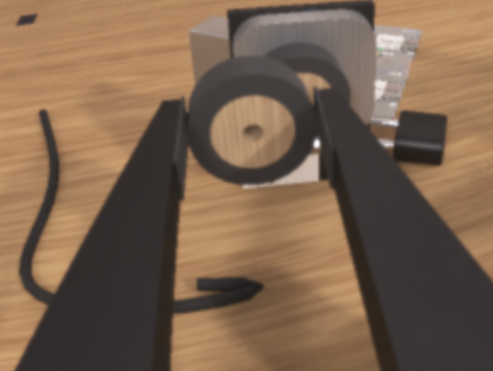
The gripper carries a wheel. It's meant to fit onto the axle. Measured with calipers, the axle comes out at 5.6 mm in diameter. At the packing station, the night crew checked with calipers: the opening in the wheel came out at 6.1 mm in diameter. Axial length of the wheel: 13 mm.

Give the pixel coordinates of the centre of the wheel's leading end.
[249, 110]

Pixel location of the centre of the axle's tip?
[314, 150]

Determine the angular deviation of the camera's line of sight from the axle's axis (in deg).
36°

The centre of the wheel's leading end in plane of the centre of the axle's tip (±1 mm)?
yes

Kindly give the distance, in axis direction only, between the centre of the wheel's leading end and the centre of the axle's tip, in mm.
1 mm

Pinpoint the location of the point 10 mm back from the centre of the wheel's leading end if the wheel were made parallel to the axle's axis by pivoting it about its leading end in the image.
[250, 128]

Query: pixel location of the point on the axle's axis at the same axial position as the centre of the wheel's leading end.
[315, 151]

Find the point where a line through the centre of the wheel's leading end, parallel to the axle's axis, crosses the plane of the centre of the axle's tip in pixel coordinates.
[248, 108]

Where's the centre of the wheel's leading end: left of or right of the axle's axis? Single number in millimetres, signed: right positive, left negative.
-18

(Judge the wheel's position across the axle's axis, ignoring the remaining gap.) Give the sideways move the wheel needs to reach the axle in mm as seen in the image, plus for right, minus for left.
+18 mm

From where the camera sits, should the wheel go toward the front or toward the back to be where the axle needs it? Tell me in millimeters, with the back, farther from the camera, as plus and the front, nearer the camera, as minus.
+20 mm

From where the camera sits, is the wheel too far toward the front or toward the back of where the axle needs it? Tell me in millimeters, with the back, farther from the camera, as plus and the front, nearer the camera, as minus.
-20 mm
